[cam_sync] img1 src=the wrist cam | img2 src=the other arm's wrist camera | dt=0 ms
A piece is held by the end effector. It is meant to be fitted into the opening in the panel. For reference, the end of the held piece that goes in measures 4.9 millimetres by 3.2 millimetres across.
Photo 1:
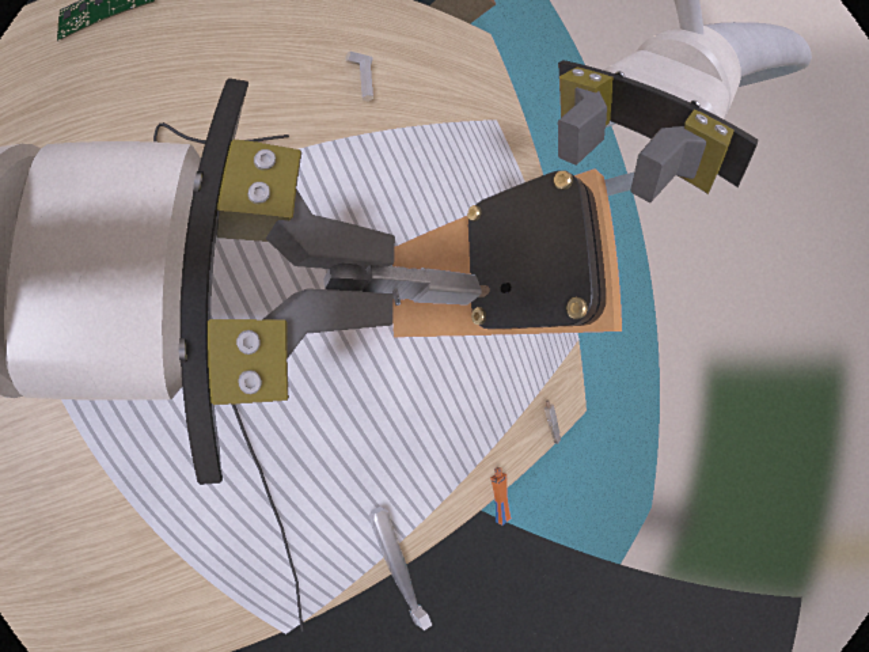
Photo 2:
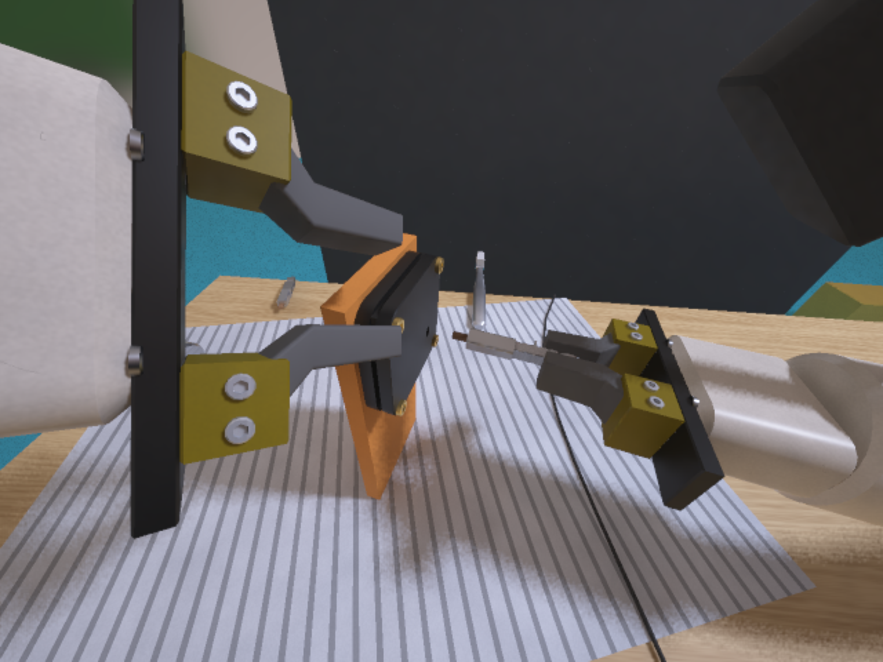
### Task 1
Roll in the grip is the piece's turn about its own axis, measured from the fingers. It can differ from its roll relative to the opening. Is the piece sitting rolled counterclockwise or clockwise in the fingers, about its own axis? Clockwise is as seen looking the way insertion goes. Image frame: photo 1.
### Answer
Counterclockwise
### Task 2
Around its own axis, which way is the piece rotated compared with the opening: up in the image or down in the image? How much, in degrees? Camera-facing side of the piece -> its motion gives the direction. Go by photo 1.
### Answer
Can't tell exactly from this view: somewhere between 46° up and 13° up. I'd look again from closer, or from another side.
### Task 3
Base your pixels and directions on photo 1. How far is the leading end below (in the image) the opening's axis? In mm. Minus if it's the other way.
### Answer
2.2
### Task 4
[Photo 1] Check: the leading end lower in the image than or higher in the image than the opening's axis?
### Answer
Lower
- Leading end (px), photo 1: (485, 291)
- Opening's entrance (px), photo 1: (505, 287)
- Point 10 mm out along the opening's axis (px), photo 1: (488, 285)
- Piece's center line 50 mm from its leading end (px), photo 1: (353, 280)
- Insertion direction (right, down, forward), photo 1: [0.79, 0.00, 0.62]
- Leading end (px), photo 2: (452, 334)
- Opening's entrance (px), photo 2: (427, 331)
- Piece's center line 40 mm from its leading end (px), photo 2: (538, 355)
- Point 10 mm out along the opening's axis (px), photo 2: (447, 336)
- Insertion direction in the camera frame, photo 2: [-0.95, -0.24, 0.19]
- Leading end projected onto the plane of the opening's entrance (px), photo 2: (429, 328)
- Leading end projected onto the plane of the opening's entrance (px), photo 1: (506, 293)
